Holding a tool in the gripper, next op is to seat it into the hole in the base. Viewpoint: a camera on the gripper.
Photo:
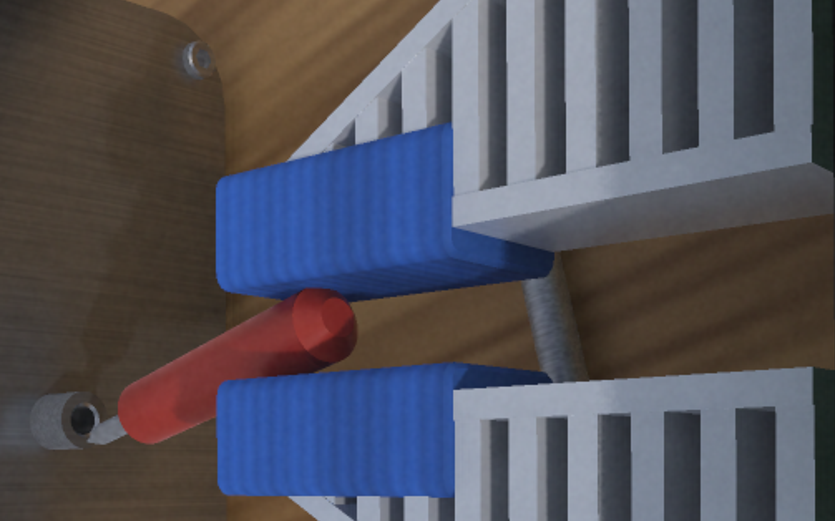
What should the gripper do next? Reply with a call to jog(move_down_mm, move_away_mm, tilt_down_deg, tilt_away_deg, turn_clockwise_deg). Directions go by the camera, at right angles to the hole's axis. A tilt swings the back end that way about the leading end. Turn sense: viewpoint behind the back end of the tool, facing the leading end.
jog(-2.7, 1.0, 11, 10, 0)

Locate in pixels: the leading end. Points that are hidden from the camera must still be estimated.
(88, 441)

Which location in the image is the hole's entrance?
(85, 420)

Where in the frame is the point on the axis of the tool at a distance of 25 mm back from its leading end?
(188, 391)

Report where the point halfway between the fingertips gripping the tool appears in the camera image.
(274, 341)

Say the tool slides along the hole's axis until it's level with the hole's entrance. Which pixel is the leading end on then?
(79, 441)
